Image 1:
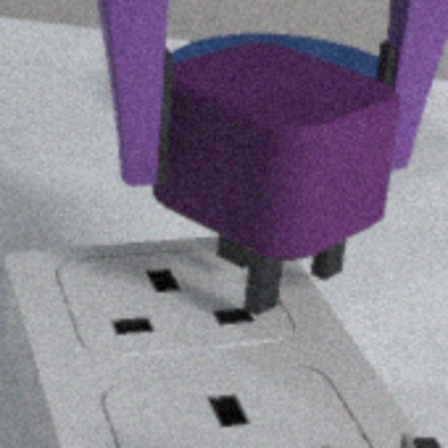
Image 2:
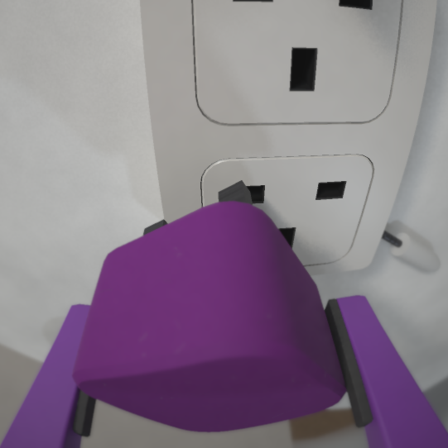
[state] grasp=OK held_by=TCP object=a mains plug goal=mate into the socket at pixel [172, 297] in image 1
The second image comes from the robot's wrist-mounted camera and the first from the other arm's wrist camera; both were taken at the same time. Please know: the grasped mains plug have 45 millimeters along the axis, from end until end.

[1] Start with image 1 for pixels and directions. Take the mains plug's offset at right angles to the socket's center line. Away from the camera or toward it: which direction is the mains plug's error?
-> Away from the camera.
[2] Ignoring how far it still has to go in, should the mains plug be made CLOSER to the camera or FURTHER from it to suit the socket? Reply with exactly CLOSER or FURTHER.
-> CLOSER
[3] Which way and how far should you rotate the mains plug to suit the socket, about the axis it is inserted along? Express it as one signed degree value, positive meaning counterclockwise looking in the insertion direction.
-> -30°
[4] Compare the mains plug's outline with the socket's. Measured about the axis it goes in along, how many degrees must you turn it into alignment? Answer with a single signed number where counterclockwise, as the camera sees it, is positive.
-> -30 degrees
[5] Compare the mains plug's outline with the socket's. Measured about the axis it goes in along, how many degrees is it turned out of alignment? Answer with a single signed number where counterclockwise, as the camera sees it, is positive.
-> +30 degrees
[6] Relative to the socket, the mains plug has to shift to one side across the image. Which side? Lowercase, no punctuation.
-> left
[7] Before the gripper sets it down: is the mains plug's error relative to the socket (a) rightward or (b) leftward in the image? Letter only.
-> a
